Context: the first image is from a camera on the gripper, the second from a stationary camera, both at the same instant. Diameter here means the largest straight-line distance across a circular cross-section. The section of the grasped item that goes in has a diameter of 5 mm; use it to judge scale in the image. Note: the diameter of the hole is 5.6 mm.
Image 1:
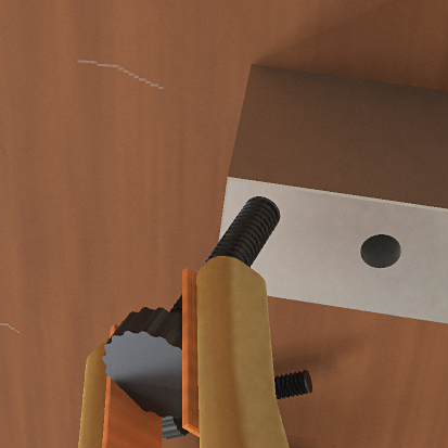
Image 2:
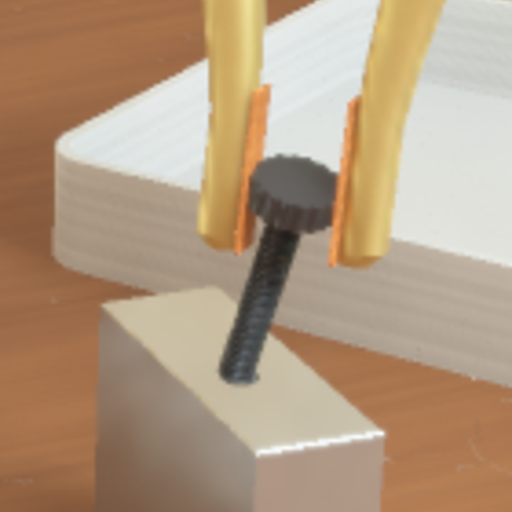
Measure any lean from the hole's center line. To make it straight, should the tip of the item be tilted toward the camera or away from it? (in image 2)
The tip should be tilted 12° toward the camera.
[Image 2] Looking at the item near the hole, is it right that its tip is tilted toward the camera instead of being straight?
No
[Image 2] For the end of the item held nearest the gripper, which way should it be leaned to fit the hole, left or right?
left
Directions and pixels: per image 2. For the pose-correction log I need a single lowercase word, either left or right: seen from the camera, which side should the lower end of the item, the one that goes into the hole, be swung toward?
right
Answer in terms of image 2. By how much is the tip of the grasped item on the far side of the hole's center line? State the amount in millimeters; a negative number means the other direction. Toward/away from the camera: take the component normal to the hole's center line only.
-19.4
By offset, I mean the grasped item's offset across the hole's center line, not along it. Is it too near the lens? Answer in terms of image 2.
Yes
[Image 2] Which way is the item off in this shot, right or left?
It's off to the left.
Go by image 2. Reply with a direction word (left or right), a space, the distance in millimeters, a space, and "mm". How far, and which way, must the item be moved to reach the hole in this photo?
right 0.6 mm
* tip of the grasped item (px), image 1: (262, 212)
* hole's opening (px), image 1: (380, 251)
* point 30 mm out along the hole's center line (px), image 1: (386, 391)
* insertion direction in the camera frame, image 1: [0.15, -0.60, 0.79]
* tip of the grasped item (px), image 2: (235, 374)
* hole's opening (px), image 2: (239, 377)
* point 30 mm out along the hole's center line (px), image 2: (249, 180)
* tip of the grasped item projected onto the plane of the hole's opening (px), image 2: (232, 437)
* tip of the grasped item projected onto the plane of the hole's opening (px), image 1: (267, 176)
